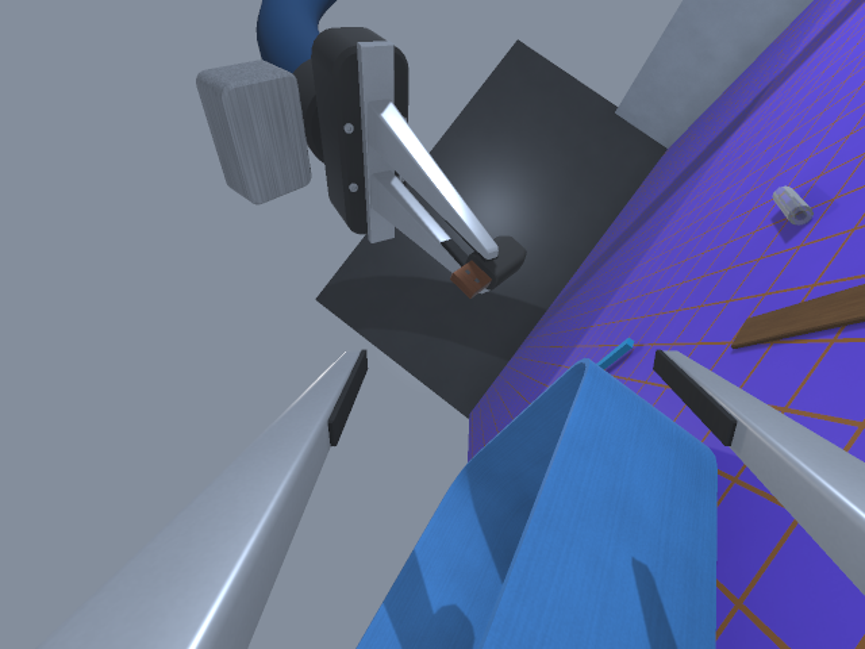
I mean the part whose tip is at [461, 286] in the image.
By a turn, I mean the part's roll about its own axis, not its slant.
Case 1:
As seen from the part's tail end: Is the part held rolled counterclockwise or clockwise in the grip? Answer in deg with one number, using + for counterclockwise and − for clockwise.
16
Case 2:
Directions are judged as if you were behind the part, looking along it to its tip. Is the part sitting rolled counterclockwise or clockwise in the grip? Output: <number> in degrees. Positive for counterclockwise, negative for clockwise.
16
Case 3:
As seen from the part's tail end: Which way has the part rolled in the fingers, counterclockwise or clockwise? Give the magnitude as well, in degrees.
counterclockwise, 16 degrees
